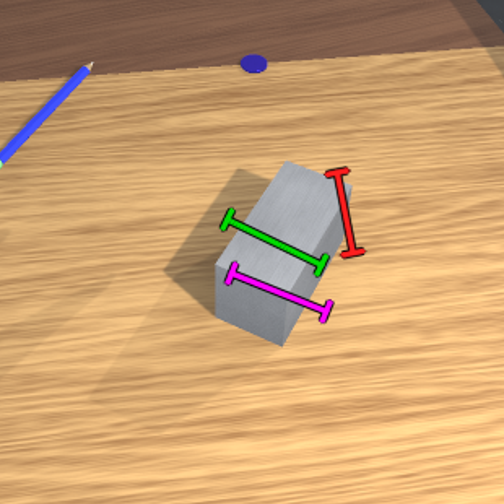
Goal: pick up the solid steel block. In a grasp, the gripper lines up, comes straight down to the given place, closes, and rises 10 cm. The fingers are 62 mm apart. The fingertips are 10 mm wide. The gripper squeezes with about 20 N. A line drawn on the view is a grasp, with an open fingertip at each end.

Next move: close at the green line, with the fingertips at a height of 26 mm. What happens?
It's held firmly, and lifts cleanly.
